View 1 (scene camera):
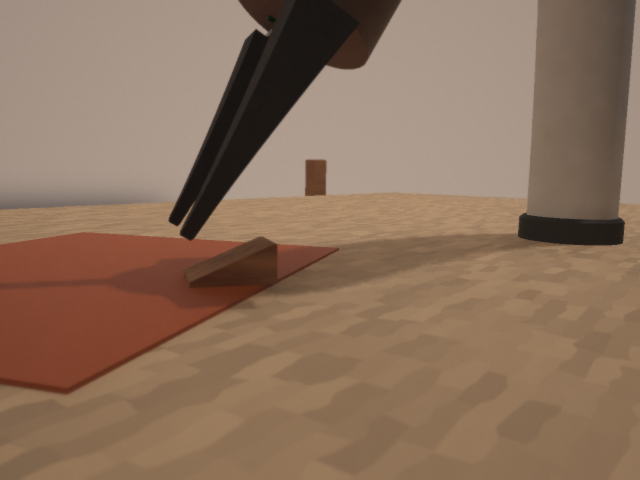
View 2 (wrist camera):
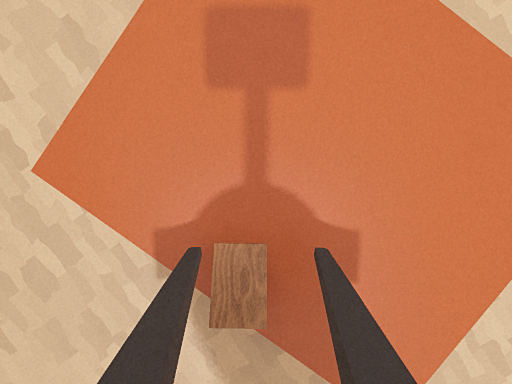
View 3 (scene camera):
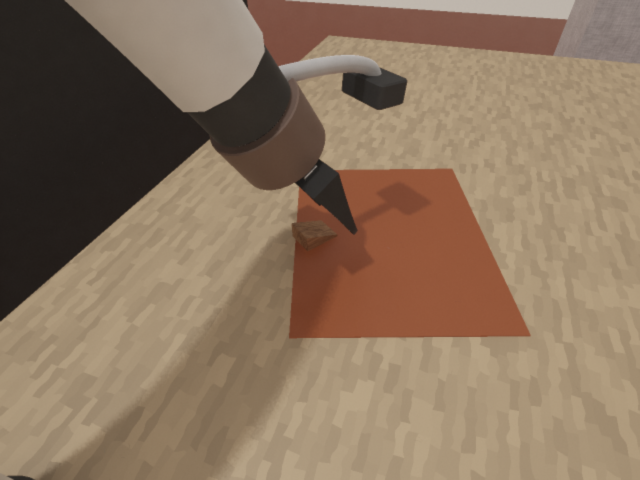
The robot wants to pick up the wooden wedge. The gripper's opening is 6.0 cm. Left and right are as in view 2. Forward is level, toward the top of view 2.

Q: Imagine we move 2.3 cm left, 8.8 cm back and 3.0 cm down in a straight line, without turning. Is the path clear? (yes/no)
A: no
